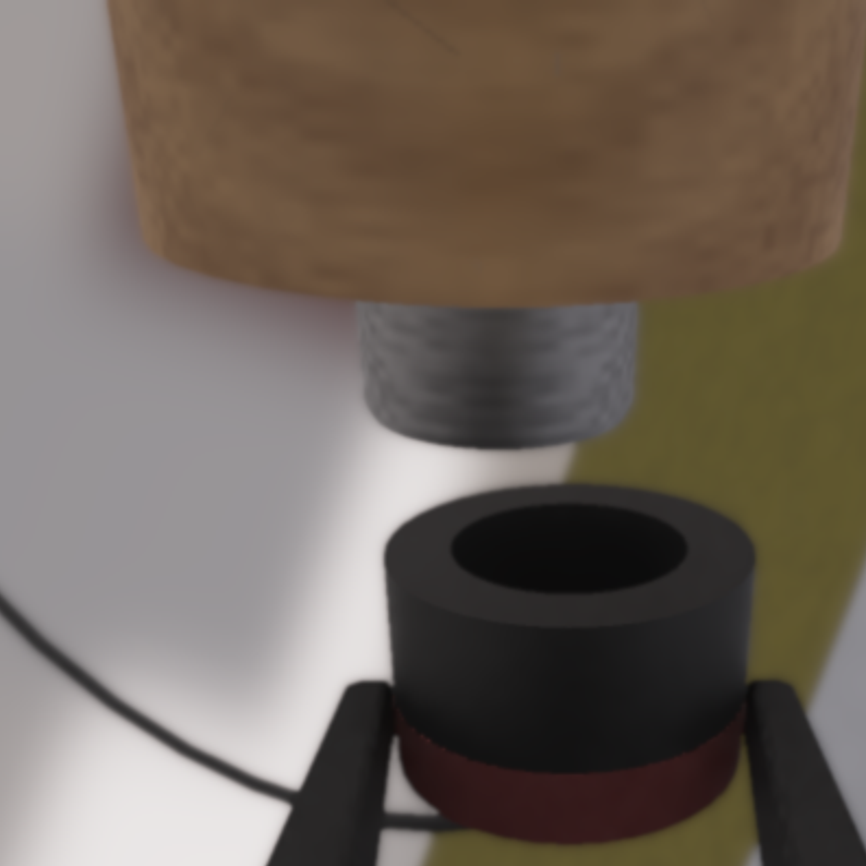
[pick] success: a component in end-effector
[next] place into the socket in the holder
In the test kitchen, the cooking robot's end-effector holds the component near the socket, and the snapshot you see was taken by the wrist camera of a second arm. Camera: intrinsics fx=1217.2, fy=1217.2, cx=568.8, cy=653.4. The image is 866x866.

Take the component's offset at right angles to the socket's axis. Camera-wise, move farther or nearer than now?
Farther

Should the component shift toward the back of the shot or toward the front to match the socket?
Toward the back

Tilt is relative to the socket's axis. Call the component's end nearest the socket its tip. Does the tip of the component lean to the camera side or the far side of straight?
It leans to the far side, by 2°.

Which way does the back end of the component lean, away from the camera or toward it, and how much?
Toward the camera, 2 degrees.

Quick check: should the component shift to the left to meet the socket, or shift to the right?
It should shift to the right.

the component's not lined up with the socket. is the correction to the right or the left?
to the right
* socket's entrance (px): [569, 544]
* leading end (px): [499, 406]
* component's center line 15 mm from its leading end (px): [496, 214]
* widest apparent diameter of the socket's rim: 238 px
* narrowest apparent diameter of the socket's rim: 91 px
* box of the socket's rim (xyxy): [450, 503, 688, 594]
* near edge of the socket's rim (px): [572, 594]
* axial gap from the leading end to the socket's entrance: 19.8 mm
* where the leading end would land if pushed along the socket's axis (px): [505, 622]
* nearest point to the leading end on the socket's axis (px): [569, 352]
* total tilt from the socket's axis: 3°
